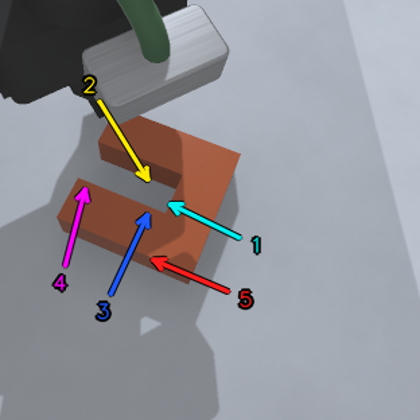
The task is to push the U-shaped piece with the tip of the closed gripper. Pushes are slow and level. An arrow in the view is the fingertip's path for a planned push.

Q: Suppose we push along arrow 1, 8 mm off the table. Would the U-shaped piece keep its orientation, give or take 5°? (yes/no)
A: yes
